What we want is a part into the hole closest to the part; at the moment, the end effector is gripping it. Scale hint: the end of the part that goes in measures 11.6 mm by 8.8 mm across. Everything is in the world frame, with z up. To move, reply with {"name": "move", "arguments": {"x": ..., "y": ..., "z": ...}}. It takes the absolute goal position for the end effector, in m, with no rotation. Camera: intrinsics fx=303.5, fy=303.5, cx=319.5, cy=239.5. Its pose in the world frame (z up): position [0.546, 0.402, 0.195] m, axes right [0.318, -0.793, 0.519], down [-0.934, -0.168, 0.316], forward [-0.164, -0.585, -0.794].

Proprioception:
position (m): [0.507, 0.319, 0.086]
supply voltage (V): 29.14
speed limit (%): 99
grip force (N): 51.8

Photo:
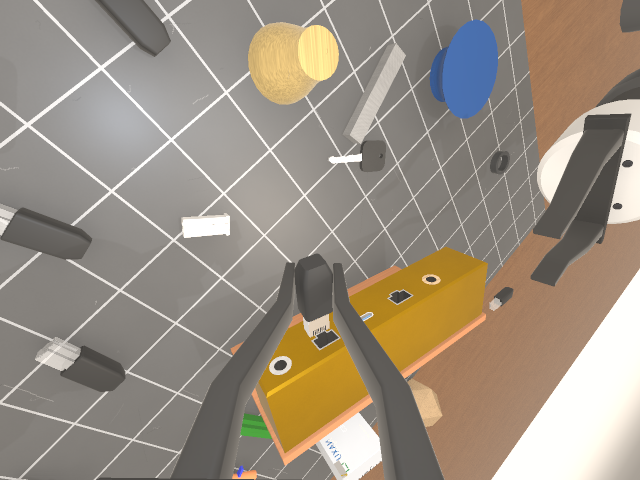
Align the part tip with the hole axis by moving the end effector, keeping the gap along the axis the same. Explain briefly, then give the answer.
Now at [0.507, 0.319, 0.086]
Move by [0.002, -0.004, 0.000]
x: 0.507 + 0.002 = 0.509
y: 0.319 - 0.004 = 0.315
z: 0.086 + 0.000 = 0.086
Final answer: {"name": "move", "arguments": {"x": 0.509, "y": 0.315, "z": 0.086}}
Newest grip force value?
51.8 N
